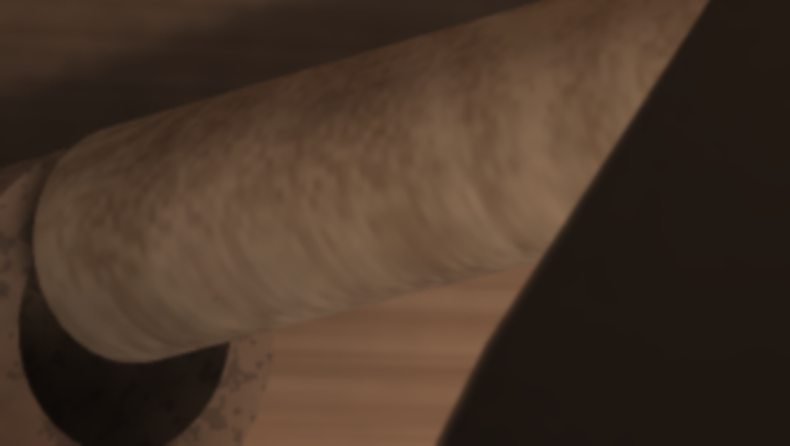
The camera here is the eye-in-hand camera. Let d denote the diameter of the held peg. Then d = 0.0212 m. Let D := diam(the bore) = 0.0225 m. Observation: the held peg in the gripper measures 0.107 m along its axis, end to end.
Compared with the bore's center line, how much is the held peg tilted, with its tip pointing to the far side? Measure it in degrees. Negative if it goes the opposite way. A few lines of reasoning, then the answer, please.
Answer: If it were straight, the held peg would be seen about 45° from end-on
It's seen about 46° from end-on
Its back end leans 46 - 45 = 1° to the far side, so its tip points to the near side
=> -1

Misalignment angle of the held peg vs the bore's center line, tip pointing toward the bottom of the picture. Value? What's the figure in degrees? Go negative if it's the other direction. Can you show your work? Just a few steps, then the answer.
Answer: Tip at x=121, y=245
30 mm back along its center line: x=412, y=165
If it were straight, that would be at x=410, y=161
The difference has a component of 4.8 px toward the bottom of the picture
At about 11.57 px/mm, that's 4.8 / 11.57 = 0.4 mm
Its back end leans asin(0.4 / 30) = 1° that way, so its tip points toward the top of the picture
=> -1
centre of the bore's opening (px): x=134, y=322

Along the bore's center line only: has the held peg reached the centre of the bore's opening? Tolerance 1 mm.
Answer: yes
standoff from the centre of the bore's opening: 0.3 mm
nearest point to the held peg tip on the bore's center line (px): x=136, y=321
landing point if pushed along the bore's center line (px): x=119, y=246
